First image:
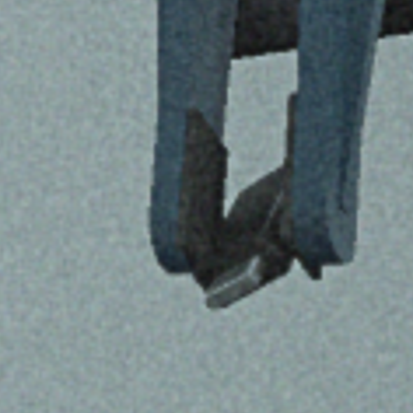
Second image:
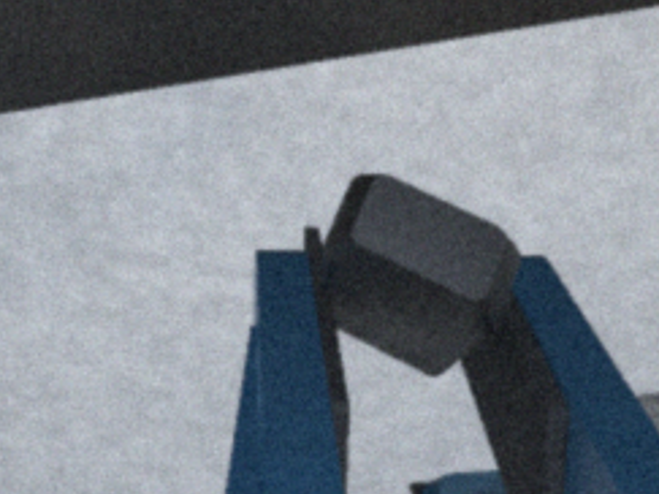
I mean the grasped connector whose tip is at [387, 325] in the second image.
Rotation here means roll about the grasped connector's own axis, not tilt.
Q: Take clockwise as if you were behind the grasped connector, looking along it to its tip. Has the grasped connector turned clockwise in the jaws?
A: yes
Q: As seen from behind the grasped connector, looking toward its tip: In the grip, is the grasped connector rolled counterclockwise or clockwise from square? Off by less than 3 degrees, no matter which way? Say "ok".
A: clockwise
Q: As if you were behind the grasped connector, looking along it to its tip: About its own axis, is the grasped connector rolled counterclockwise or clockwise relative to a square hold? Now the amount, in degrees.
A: clockwise, 25.6 degrees
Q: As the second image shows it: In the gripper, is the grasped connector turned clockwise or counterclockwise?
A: clockwise
